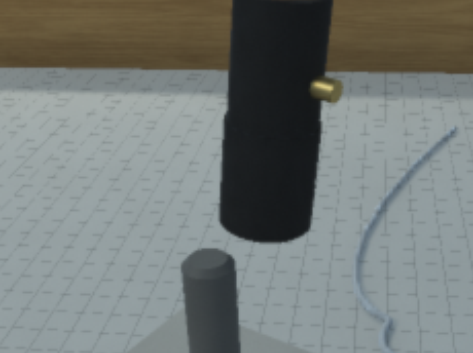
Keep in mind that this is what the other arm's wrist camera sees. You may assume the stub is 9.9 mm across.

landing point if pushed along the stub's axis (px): [266, 251]

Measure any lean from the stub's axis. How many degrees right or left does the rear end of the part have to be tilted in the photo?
6° left.

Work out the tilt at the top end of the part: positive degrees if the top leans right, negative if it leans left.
+6°
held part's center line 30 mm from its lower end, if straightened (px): [259, 56]
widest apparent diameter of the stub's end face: 40 px
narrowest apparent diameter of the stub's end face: 21 px

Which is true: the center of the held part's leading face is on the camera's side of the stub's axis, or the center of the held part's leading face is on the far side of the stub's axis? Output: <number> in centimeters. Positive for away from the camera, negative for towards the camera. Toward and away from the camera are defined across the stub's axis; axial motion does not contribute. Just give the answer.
0.12
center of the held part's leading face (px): [264, 221]
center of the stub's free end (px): [207, 258]
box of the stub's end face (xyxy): [187, 247, 227, 268]
